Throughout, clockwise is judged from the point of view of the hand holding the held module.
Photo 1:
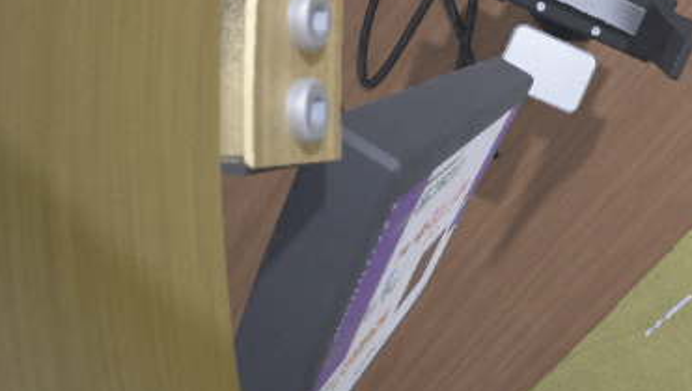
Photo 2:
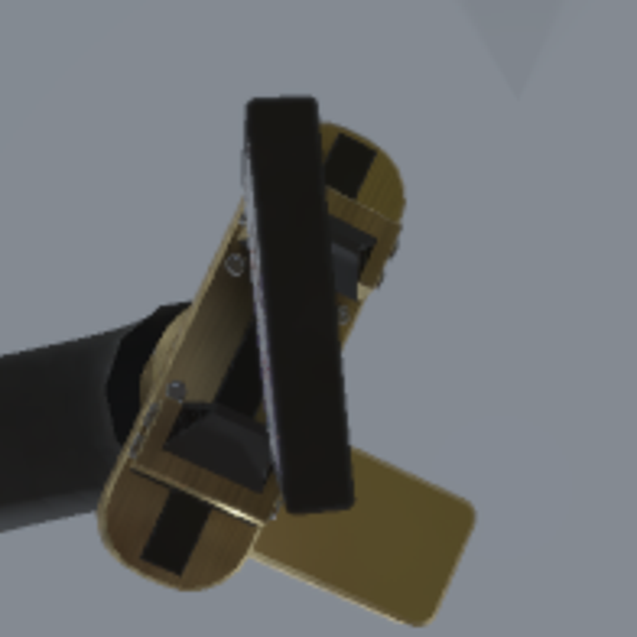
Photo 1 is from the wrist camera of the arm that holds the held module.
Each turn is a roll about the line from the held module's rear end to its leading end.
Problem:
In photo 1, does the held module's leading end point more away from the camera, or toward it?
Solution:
Away

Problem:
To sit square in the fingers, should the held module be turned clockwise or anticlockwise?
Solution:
Anticlockwise
